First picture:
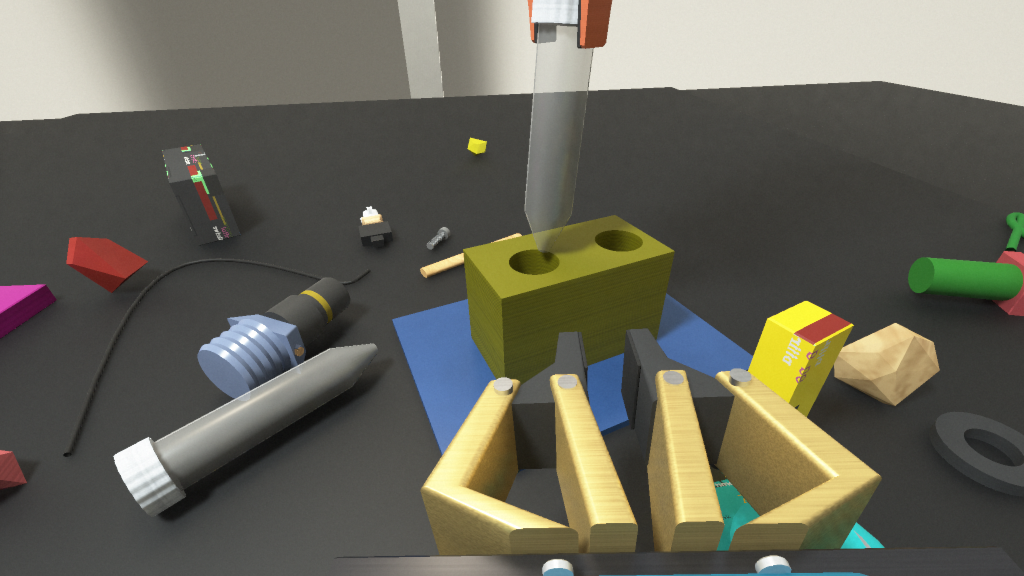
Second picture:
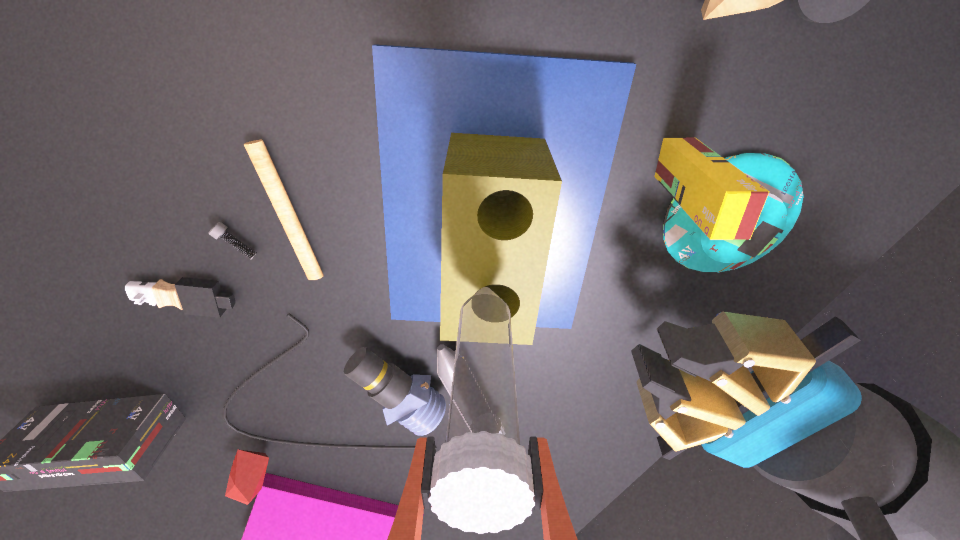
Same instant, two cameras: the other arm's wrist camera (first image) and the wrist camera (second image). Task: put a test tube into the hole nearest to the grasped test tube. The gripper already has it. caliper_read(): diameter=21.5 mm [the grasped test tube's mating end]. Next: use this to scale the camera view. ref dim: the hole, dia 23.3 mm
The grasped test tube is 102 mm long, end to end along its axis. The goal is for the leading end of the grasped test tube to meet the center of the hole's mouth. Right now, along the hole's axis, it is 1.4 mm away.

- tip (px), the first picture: (543, 250)
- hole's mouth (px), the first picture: (534, 261)
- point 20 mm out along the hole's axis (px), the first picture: (534, 221)
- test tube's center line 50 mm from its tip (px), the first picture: (555, 140)
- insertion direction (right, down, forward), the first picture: [0.02, 0.84, 0.55]
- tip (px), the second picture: (485, 291)
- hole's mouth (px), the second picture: (495, 304)
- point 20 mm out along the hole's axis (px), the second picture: (496, 332)
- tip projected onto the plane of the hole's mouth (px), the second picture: (485, 290)
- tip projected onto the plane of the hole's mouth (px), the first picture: (543, 252)
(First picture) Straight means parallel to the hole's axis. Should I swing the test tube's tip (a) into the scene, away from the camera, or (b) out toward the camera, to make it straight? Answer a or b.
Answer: a
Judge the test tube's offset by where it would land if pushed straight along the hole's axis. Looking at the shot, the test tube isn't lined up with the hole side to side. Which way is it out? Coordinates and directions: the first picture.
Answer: Right
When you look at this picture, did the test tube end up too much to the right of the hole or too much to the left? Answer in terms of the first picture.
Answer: right
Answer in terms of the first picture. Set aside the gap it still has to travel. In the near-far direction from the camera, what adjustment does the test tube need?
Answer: Move it nearer the camera.
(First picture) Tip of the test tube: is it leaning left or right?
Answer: Left.
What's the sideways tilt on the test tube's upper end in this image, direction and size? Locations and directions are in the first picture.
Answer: Right, 4.5°
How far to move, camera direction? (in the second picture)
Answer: 8 mm away from the camera.
